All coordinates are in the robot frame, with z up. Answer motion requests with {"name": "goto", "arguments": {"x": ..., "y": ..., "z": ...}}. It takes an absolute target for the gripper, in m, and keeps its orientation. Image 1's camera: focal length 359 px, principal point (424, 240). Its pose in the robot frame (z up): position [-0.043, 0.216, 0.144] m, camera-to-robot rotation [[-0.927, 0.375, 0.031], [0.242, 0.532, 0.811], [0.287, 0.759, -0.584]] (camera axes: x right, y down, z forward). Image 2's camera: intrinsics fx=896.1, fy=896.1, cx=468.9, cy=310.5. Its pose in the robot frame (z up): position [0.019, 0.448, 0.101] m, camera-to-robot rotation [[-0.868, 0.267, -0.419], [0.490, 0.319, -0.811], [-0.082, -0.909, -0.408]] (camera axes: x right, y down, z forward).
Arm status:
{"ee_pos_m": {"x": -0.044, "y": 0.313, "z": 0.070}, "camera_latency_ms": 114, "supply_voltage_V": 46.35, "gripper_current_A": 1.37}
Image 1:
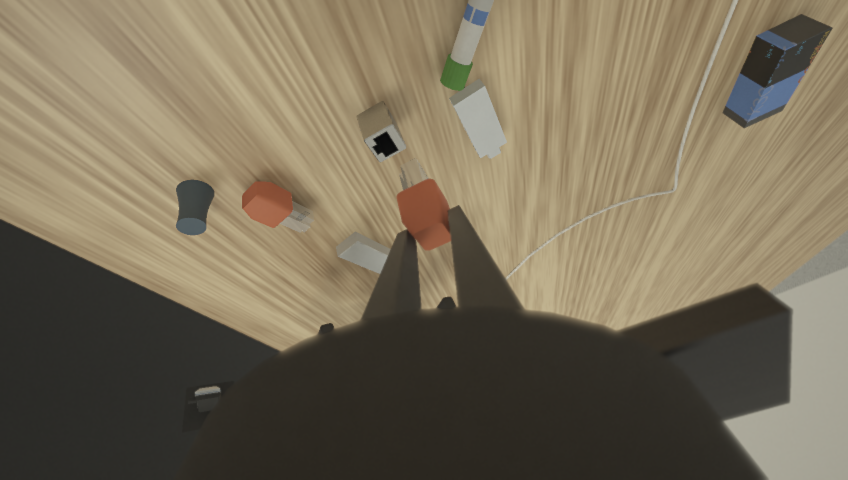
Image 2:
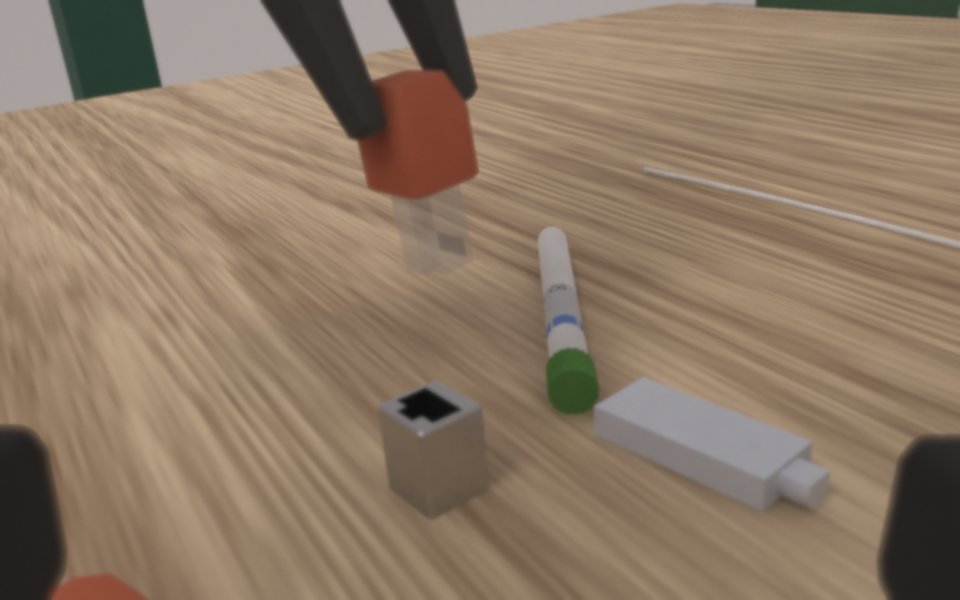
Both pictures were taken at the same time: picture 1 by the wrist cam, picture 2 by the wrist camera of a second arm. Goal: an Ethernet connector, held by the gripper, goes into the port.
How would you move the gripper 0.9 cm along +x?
{"name": "goto", "arguments": {"x": -0.035, "y": 0.313, "z": 0.070}}

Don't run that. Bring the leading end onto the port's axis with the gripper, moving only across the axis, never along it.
{"name": "goto", "arguments": {"x": -0.037, "y": 0.316, "z": 0.070}}
